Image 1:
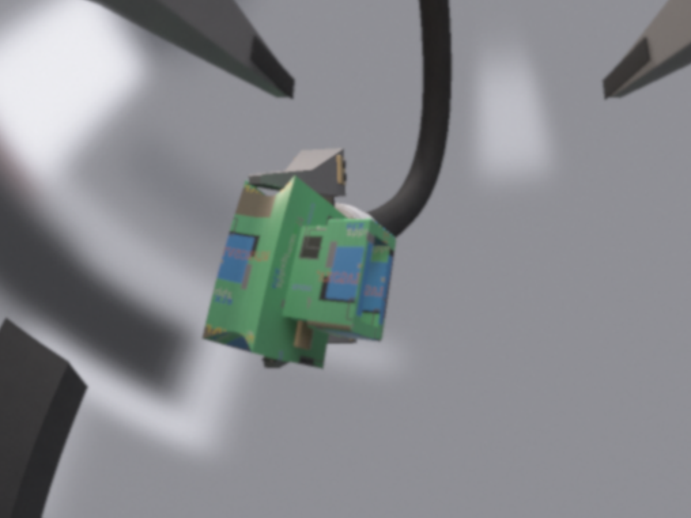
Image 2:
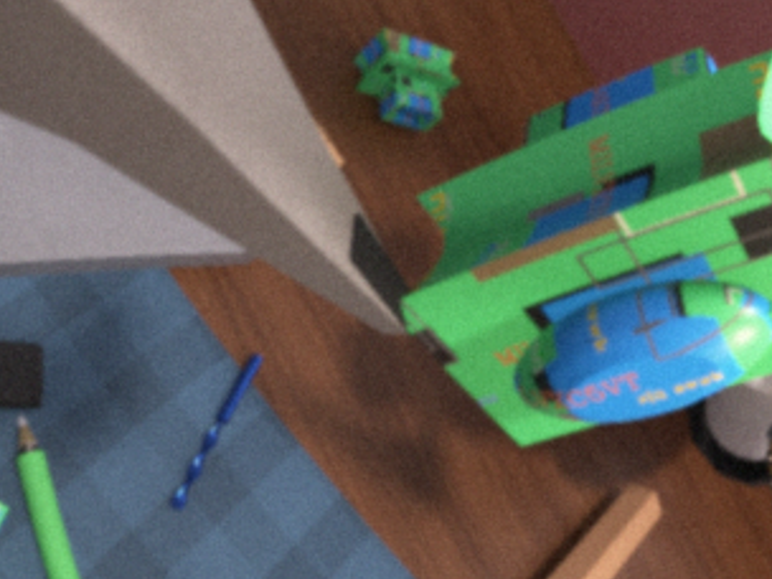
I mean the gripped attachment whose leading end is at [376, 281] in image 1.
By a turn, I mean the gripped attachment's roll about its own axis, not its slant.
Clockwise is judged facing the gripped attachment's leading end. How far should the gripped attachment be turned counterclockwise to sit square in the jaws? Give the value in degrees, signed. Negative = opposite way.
25

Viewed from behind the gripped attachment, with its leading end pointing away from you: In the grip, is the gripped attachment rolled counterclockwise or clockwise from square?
counterclockwise
